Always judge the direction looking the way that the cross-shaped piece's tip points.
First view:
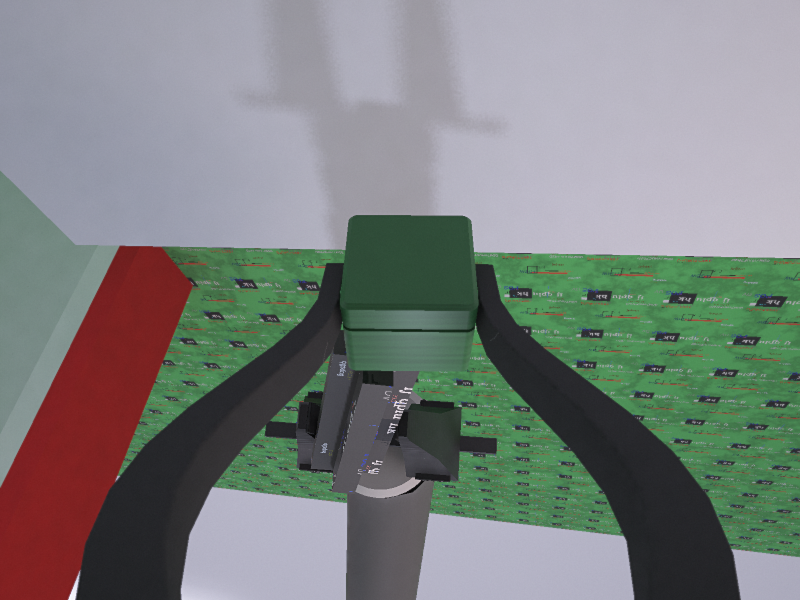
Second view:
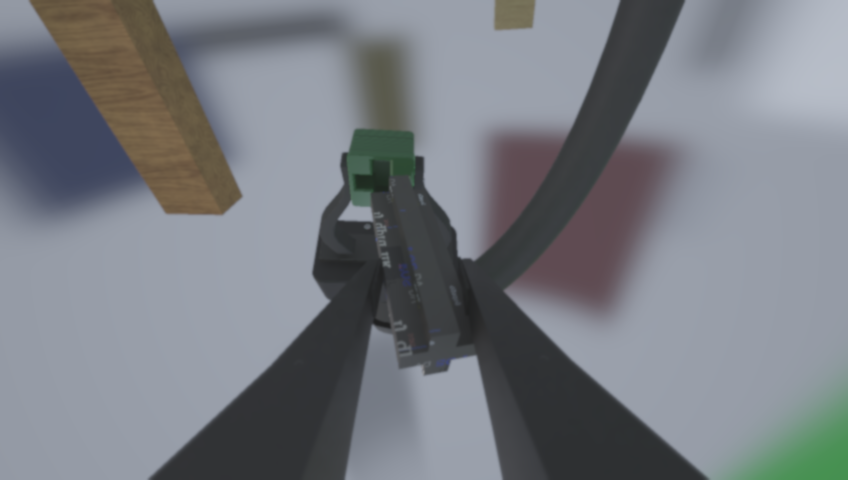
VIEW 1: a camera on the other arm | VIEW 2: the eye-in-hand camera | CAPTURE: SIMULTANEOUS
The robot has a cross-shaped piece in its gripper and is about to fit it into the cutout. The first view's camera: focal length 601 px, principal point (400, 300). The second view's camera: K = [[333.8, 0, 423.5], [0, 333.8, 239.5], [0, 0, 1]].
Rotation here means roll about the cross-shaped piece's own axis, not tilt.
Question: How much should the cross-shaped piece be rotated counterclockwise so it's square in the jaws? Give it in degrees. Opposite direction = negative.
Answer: +5.3

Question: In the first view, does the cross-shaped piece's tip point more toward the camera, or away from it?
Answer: Toward
